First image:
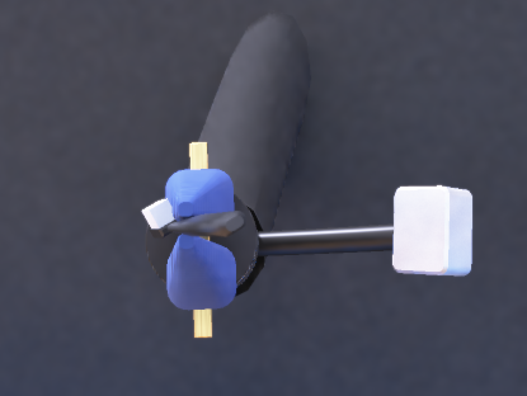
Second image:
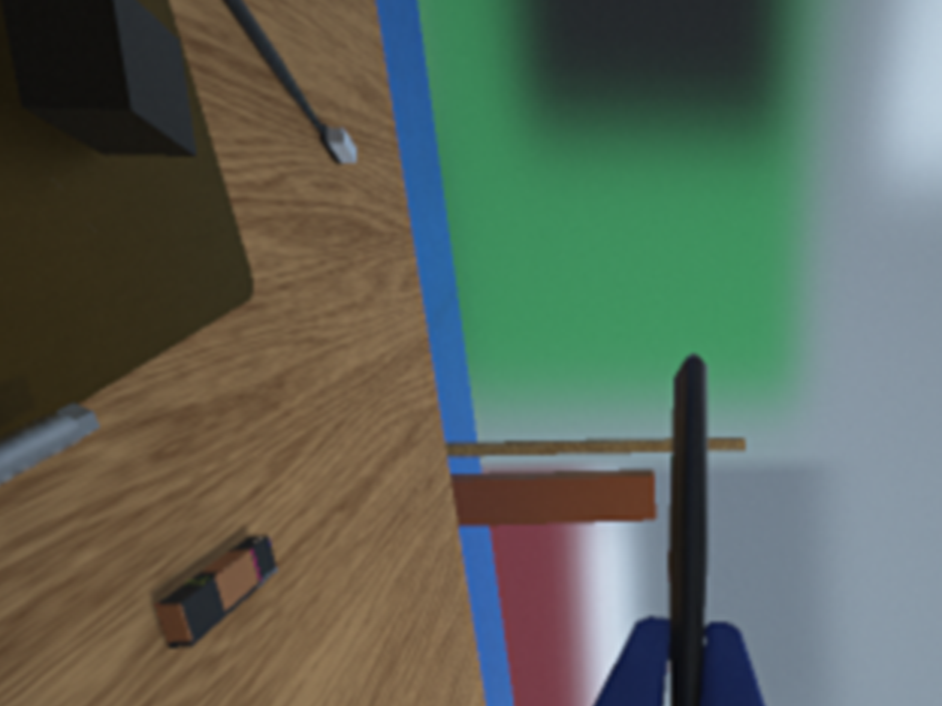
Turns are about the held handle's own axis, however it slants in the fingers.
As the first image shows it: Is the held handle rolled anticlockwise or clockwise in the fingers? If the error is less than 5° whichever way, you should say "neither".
Anticlockwise
